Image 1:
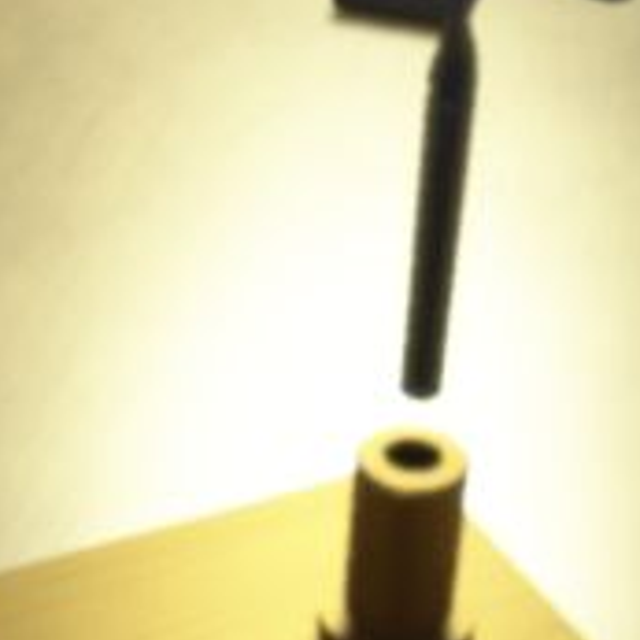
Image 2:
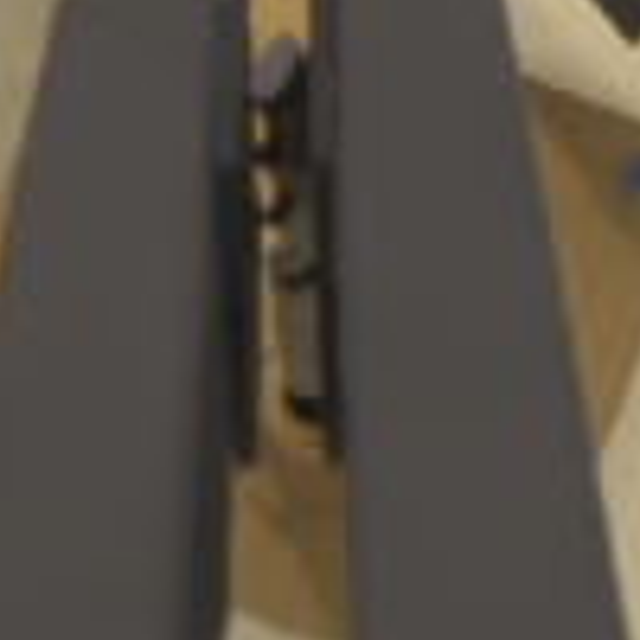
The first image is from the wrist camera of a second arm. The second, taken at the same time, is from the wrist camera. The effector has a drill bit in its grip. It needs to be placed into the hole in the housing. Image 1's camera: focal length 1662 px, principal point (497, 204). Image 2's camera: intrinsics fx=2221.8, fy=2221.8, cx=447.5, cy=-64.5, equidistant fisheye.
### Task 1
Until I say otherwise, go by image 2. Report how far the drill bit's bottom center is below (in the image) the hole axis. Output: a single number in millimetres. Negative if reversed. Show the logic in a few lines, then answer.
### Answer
Bottom at (310, 372), hole at (314, 394)
Gap along the axis ≈ 6.3 mm
Pushed straight in, it lands at (312, 393)
Its miss has a component of 1.7 px up in the image
Scale that way ≈ 12.55 px/mm
Offset = 1.7 / 12.55 = 0.1 mm
=> -0.1
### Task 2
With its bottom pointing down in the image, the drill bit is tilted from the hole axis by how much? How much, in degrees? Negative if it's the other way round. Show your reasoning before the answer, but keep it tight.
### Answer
Bottom at (310, 372)
50 mm back along its center line: (281, 130)
If it were straight, that would be at (282, 131)
The difference has a component of 0.6 px up in the image
At about 17.6 px/mm, that's 0.6 / 17.6 = 0.0 mm
Its upper end leans asin(0.0 / 50) = 0° that way
=> 0
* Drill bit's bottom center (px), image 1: (420, 393)
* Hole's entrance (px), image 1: (413, 455)
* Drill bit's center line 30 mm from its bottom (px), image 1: (455, 50)
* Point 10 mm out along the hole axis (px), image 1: (423, 353)
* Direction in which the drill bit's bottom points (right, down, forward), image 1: [-0.11, 0.88, 0.46]
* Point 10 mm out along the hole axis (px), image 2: (311, 361)
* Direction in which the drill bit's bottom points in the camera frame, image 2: [-0.03, 0.44, 0.90]
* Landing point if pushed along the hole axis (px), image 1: (413, 456)
